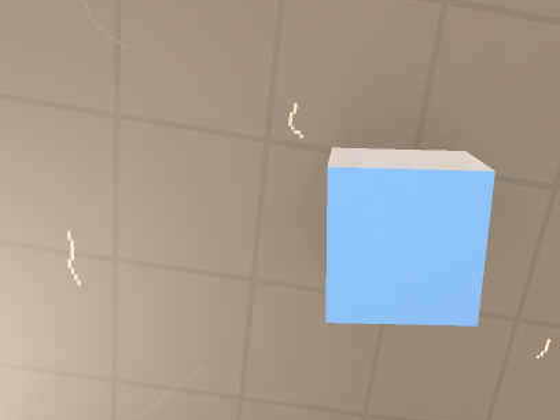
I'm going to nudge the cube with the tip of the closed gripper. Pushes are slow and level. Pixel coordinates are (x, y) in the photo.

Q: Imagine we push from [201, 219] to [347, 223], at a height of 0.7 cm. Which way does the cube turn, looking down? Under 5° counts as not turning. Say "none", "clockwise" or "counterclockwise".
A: none
